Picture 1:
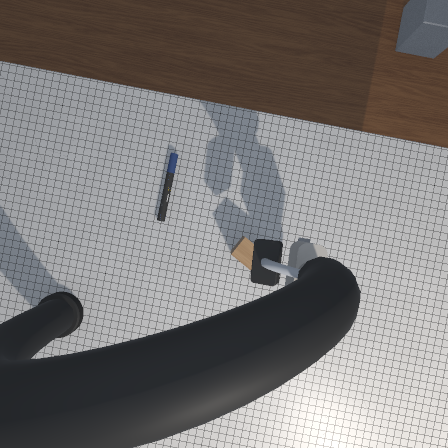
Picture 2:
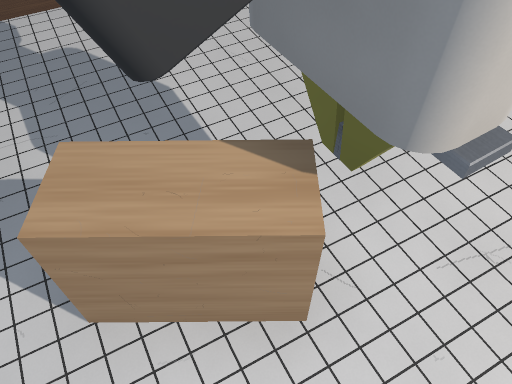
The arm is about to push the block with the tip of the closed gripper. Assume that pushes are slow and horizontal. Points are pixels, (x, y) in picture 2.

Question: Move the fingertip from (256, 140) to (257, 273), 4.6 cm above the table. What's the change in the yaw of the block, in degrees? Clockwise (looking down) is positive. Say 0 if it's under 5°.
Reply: 53
